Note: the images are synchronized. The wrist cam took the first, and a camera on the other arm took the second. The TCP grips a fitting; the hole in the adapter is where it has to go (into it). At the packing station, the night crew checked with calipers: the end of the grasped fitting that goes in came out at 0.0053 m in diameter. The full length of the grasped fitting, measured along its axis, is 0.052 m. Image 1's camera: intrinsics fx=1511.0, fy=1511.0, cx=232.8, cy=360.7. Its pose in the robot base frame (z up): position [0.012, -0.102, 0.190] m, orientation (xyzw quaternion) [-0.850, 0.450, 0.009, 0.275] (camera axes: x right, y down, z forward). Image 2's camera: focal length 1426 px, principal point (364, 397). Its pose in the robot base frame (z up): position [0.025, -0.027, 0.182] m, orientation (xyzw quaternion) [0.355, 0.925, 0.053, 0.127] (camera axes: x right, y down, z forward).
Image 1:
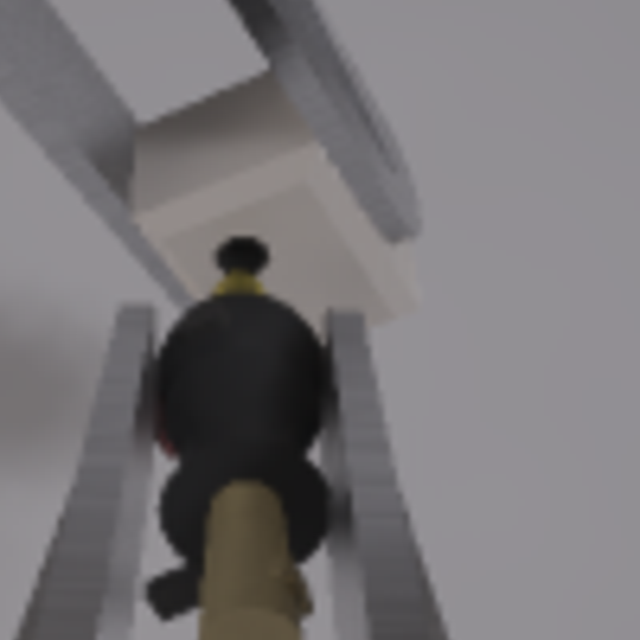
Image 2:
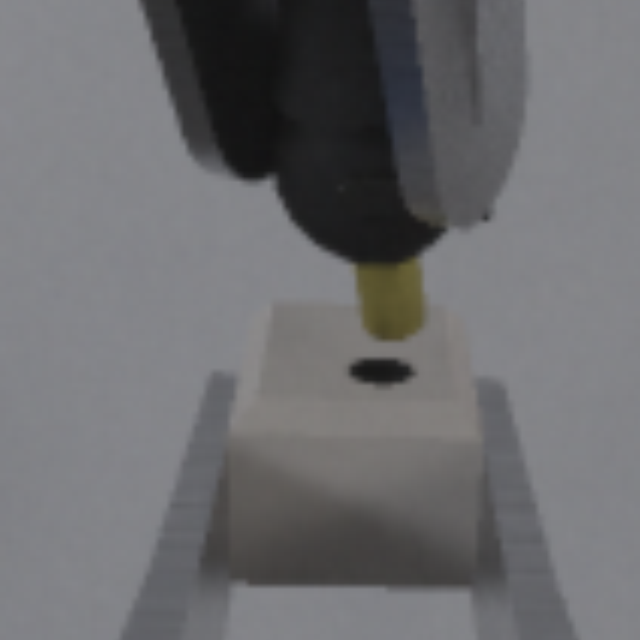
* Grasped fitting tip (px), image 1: (239, 295)
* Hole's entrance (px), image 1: (242, 257)
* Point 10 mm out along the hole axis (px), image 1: (244, 331)
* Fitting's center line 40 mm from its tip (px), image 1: (247, 546)
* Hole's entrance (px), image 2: (381, 371)
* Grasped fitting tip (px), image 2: (394, 321)
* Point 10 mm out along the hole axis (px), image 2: (384, 256)
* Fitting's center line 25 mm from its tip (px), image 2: (358, 43)
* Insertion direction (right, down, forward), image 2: [-0.02, 0.91, 0.42]
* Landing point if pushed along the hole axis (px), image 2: (392, 366)
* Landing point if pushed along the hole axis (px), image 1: (238, 266)
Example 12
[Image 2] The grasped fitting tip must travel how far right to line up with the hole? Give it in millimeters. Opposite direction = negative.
-0.9
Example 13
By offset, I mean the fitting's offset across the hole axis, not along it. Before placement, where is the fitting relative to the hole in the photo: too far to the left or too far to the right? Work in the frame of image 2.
It's too far to the right.
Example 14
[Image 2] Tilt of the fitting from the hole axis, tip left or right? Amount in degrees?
Right, 7.4 degrees
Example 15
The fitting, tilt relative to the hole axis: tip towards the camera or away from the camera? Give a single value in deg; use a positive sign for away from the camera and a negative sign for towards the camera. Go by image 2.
16.0
